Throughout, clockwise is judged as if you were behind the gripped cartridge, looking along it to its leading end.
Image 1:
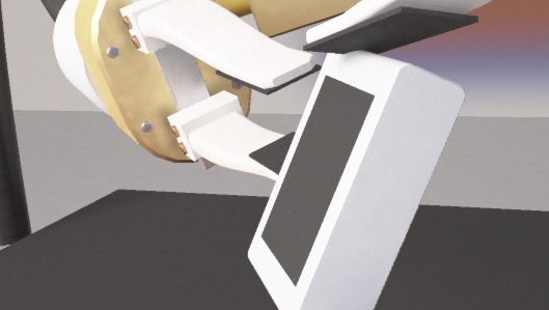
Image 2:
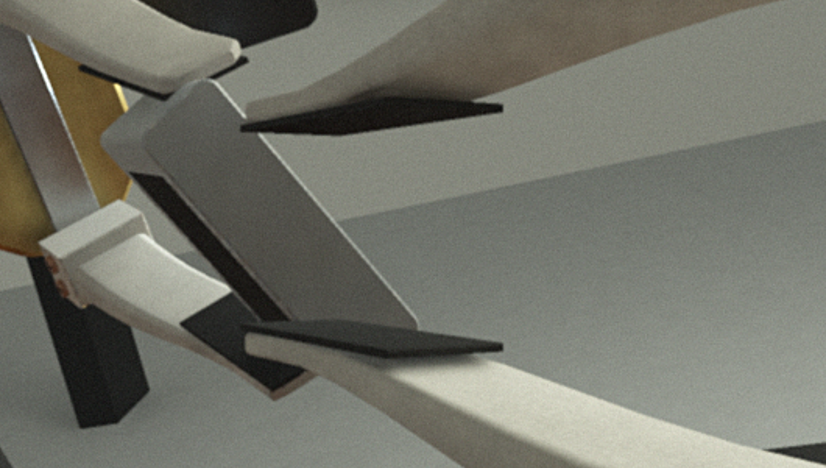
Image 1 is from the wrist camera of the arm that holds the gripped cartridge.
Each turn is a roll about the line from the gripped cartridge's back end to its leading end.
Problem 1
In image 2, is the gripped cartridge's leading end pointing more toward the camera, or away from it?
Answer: toward
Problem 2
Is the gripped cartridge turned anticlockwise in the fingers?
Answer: no
